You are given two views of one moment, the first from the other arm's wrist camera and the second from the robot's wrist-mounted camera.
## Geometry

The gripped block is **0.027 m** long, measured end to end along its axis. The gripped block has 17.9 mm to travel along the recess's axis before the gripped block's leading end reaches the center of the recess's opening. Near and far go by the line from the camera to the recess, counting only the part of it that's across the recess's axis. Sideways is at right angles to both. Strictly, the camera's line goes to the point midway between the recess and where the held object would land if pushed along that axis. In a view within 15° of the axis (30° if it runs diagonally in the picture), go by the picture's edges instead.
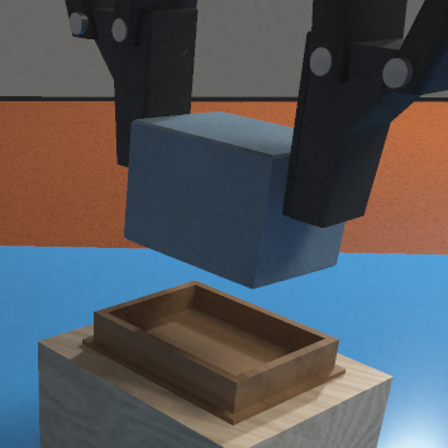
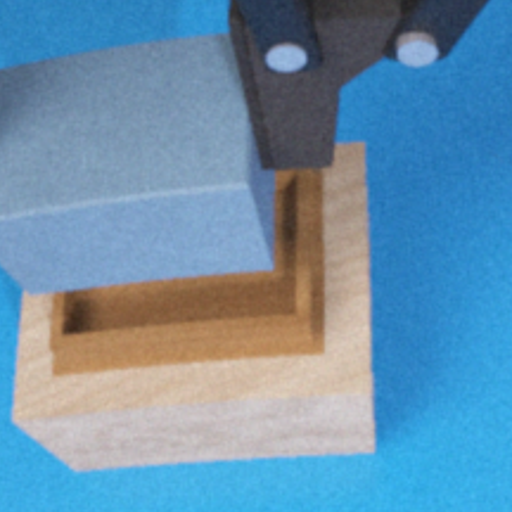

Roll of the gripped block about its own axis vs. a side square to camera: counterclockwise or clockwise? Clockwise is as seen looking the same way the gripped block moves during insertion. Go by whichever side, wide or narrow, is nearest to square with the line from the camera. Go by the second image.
Clockwise
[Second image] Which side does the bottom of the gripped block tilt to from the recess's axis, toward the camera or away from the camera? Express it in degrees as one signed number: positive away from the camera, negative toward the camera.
2
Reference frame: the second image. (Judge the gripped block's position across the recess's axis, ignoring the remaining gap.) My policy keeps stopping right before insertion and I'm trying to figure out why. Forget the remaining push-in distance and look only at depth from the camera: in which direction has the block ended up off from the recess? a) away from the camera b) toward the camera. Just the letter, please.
b
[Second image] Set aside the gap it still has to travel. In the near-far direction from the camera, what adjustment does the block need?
Move it farther from the camera.
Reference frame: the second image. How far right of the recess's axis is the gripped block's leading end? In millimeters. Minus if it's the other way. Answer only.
-1
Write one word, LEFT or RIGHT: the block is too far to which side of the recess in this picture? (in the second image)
LEFT
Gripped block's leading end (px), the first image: [227, 252]
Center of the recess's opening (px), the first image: [213, 325]
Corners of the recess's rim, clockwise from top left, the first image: [106, 312], [195, 284], [325, 338], [236, 375]
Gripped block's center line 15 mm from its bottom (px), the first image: [236, 186]
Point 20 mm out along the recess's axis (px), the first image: [221, 244]
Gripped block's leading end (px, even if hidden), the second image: [152, 206]
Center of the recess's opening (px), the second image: [179, 248]
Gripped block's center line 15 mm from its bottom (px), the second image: [129, 160]
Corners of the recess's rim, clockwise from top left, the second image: [74, 193], [297, 169], [296, 314], [61, 336]
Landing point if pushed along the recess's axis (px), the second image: [175, 256]
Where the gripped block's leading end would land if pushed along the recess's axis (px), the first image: [219, 324]
